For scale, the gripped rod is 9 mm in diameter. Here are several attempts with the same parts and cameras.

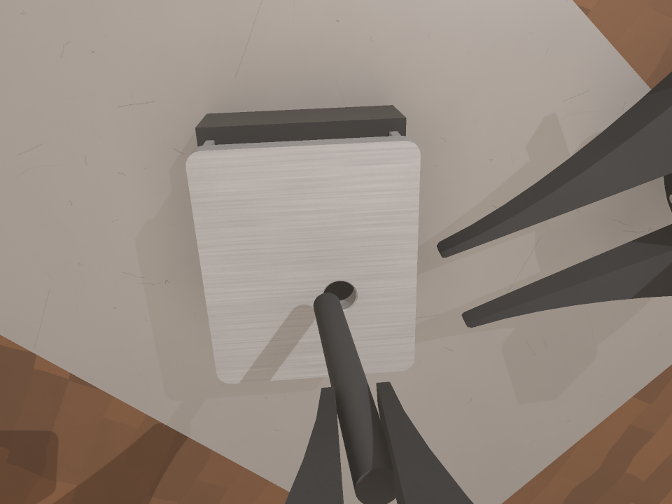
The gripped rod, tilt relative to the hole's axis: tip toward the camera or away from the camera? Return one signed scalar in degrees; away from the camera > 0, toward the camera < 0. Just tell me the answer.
4.5
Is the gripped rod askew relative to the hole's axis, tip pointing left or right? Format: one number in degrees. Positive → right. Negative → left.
-4.0

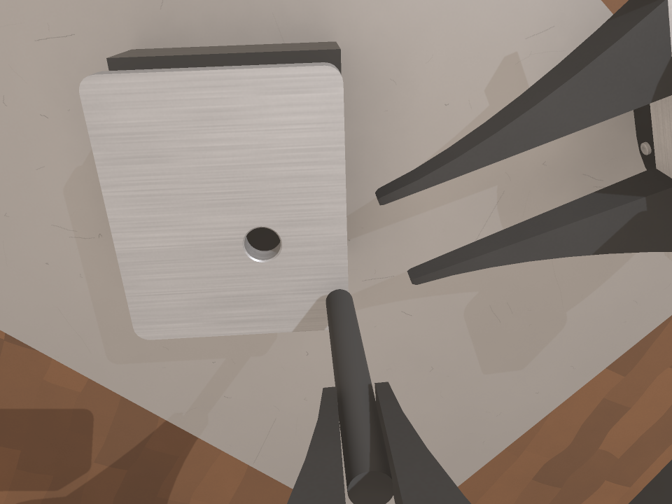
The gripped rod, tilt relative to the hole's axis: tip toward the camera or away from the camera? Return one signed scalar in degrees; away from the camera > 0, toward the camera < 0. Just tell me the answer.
5.6
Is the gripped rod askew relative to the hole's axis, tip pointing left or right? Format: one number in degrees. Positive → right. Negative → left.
-0.6

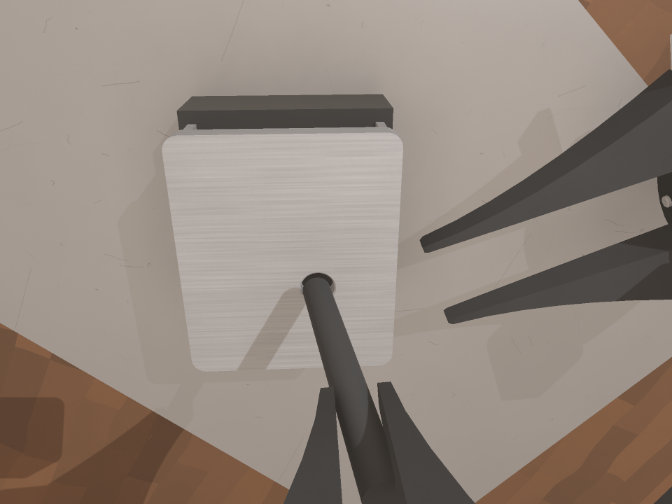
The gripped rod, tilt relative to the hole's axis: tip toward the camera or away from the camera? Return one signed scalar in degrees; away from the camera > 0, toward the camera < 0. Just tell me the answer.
0.2
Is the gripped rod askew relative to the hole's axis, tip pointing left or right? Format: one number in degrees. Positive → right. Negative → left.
-8.0

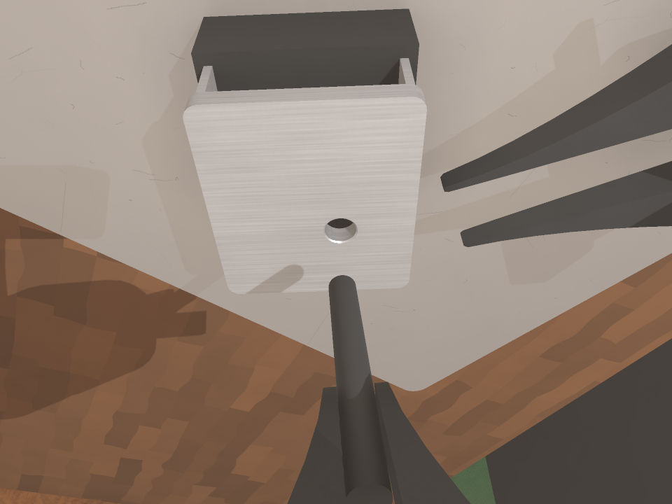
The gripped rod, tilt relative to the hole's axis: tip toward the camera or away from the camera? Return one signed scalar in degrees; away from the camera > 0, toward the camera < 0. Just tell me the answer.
20.2
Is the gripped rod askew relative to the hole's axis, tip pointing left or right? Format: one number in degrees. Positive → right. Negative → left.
-2.4

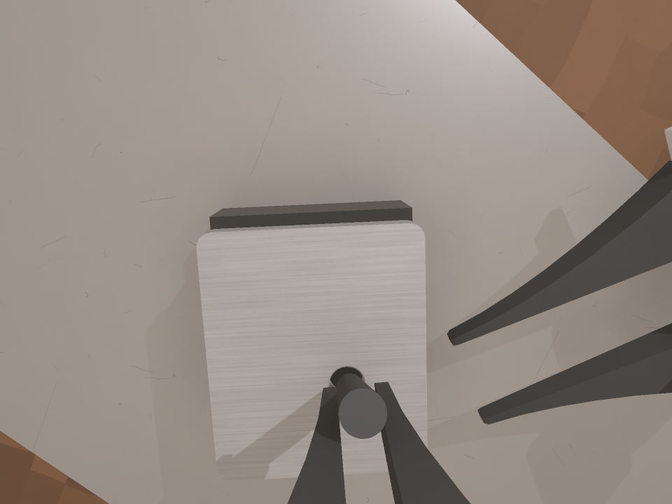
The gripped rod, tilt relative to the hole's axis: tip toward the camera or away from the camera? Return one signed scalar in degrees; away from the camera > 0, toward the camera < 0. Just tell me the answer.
21.8

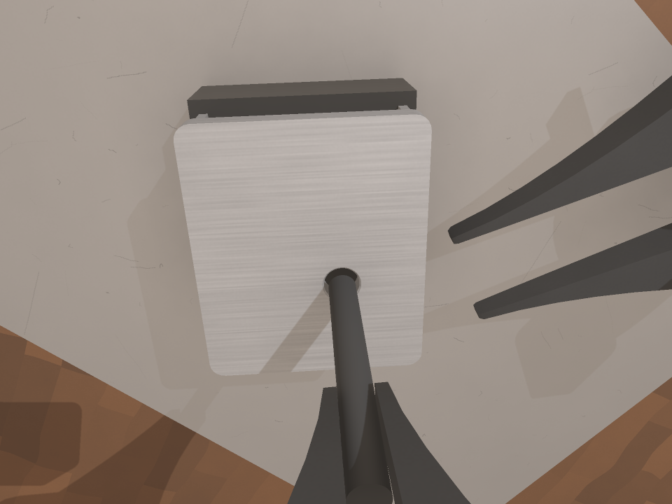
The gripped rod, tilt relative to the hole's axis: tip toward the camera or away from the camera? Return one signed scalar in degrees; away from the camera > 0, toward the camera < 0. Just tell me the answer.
0.0
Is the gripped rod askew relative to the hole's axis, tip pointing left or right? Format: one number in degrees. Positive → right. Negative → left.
0.0
